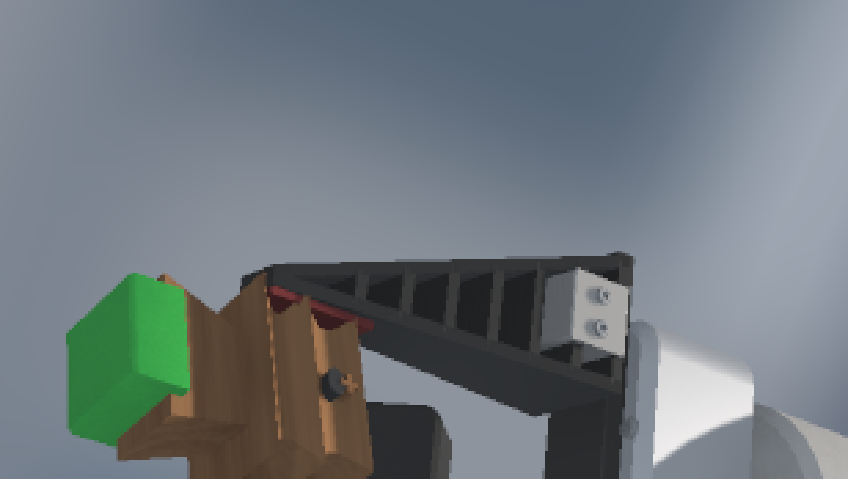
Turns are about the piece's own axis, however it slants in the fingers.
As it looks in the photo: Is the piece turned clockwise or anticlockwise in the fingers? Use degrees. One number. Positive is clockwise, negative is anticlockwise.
-20
